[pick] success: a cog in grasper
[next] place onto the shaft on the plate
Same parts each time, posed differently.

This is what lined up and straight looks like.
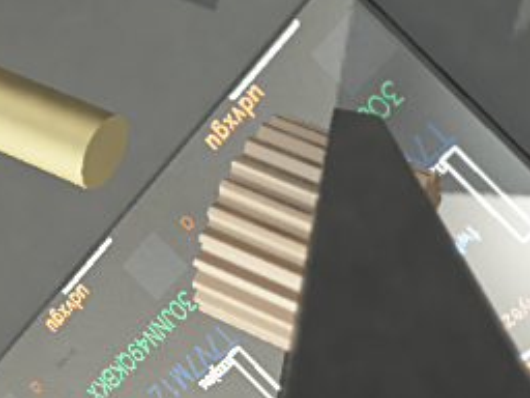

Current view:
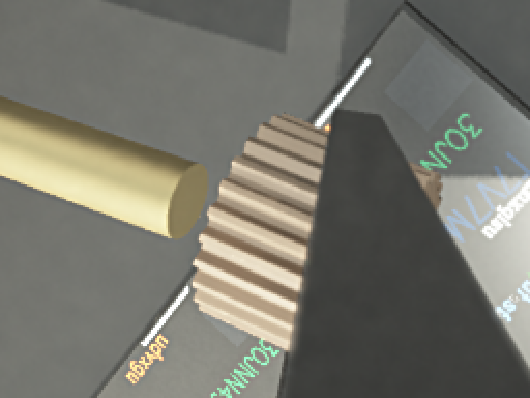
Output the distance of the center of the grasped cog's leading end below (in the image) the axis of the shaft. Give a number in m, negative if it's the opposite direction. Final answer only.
-0.001
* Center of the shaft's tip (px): x=188, y=201

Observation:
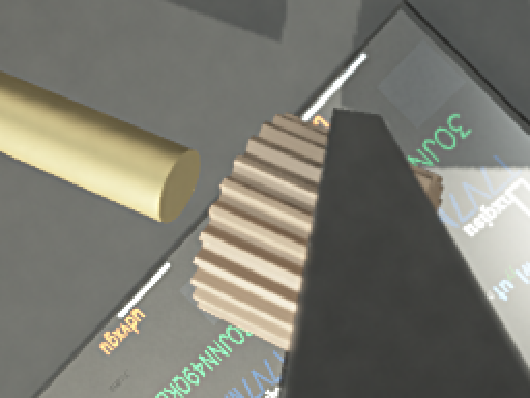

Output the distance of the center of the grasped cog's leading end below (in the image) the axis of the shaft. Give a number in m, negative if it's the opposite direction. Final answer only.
0.000
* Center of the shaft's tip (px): x=179, y=186

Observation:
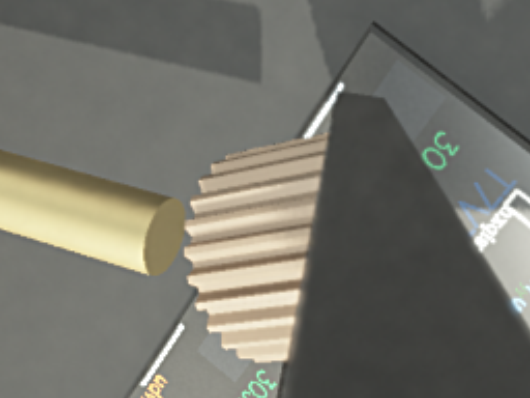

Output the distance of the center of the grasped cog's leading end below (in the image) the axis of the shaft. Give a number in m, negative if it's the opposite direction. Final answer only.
-0.001
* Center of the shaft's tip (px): x=164, y=236

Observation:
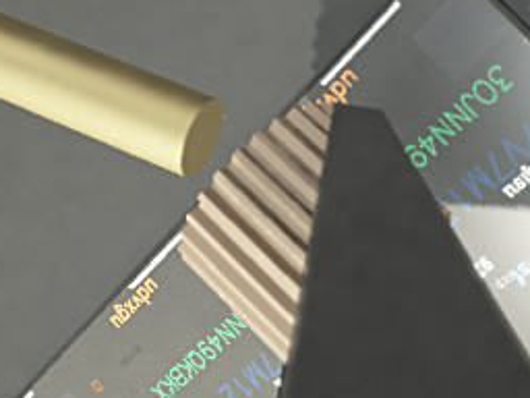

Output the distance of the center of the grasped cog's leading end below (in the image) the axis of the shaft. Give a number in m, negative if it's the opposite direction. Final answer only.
0.002
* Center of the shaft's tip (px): x=202, y=138

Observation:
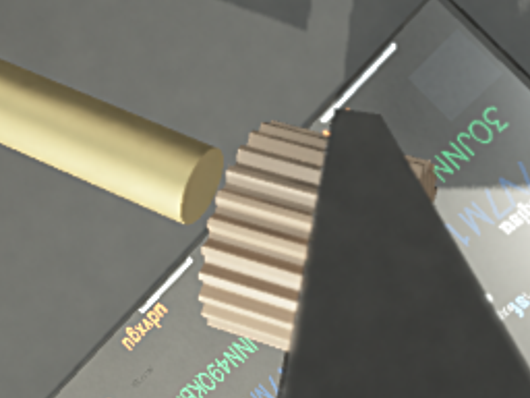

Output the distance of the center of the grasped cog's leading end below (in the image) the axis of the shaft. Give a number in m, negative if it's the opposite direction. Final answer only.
0.002
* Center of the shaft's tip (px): x=202, y=186

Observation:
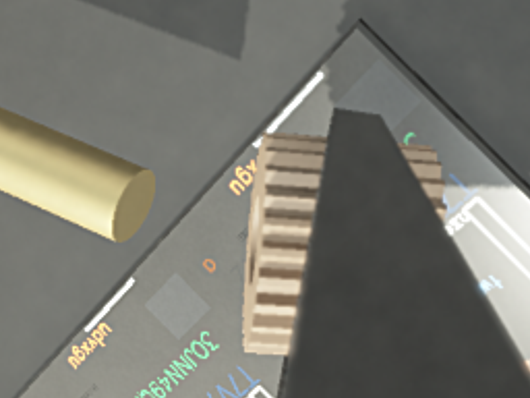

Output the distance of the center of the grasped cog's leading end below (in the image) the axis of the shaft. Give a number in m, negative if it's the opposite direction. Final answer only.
-0.002
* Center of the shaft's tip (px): x=134, y=205

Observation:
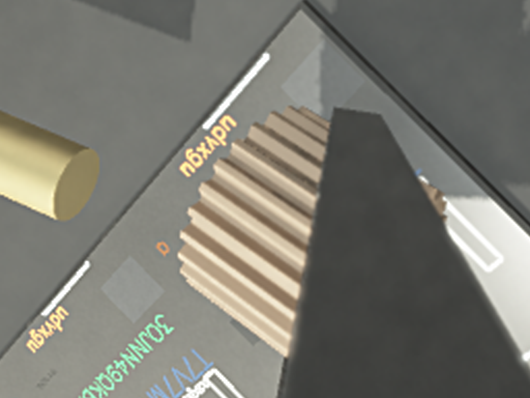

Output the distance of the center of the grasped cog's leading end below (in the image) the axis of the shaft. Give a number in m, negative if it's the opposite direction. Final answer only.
-0.006
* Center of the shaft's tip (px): x=76, y=184
